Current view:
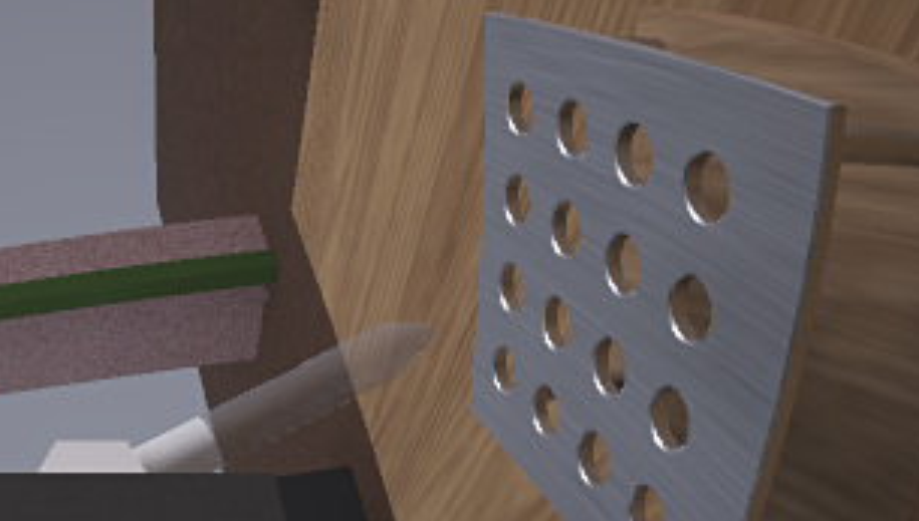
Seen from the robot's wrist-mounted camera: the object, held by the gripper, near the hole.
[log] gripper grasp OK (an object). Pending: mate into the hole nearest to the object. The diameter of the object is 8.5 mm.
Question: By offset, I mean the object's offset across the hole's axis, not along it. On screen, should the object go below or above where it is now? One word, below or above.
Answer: below
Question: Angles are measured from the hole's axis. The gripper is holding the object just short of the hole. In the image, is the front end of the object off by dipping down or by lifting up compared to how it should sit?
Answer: up
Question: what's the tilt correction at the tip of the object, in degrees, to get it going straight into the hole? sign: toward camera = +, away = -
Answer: +3°
